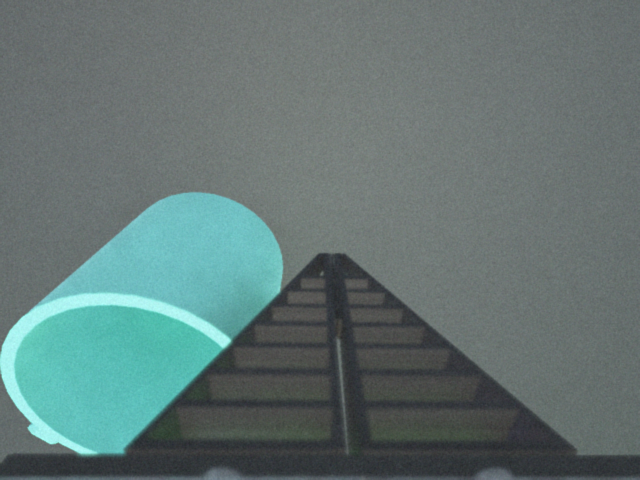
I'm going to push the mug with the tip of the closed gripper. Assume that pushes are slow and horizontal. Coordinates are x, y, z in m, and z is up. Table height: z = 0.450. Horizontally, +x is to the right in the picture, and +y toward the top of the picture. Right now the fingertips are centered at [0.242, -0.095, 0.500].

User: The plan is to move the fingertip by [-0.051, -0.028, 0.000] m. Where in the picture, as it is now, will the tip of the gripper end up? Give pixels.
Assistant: [188, 331]

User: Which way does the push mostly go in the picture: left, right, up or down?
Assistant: left

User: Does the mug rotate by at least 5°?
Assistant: No

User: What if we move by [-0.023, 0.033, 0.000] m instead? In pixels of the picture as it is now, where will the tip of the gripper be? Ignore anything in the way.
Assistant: [250, 161]

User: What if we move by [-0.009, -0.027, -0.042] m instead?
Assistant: [308, 266]

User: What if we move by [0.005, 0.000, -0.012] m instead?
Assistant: [343, 244]

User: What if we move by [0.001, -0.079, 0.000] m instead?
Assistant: [331, 421]

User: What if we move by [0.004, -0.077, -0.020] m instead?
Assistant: [336, 380]

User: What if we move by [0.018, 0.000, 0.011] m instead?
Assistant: [393, 281]

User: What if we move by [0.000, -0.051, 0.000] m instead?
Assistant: [329, 374]

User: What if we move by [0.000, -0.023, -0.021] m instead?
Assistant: [328, 285]
